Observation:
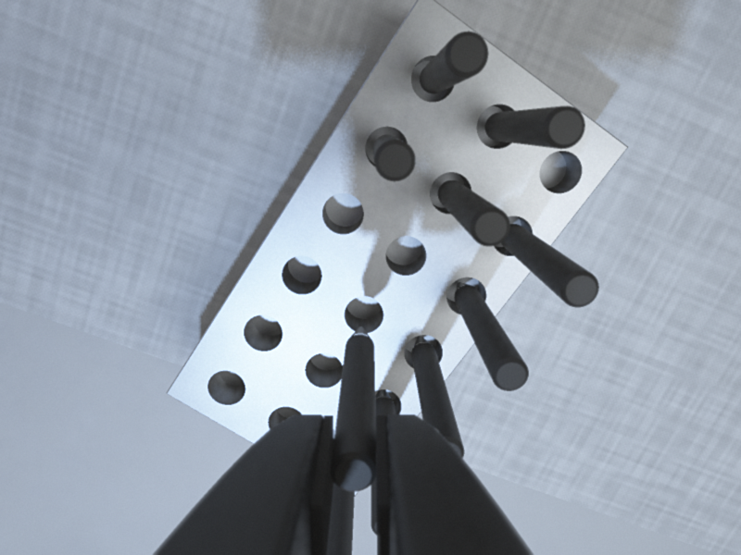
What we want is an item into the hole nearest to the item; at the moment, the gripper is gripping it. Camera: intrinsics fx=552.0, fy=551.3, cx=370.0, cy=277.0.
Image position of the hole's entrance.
[363, 315]

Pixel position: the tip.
[360, 328]

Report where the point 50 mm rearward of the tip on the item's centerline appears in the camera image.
[357, 402]

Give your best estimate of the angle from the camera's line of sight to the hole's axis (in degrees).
19 degrees

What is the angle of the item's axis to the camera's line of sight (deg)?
21 degrees

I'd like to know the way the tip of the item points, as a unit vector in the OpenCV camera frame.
[0.00, -0.27, 0.96]

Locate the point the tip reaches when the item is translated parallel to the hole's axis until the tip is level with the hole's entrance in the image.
[361, 315]

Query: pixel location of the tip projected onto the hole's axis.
[363, 328]

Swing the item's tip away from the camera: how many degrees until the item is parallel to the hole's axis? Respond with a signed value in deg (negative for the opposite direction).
0

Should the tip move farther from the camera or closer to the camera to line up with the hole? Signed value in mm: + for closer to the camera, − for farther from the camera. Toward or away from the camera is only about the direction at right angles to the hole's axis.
+0.1
